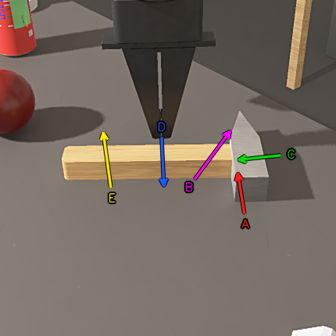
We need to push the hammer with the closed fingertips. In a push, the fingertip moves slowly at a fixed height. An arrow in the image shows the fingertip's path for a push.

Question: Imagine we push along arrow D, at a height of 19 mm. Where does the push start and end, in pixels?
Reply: From (161, 137) to (163, 185)

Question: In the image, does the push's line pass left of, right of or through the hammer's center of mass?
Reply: Left of it

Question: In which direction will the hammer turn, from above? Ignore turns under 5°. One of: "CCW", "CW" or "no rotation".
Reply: CCW
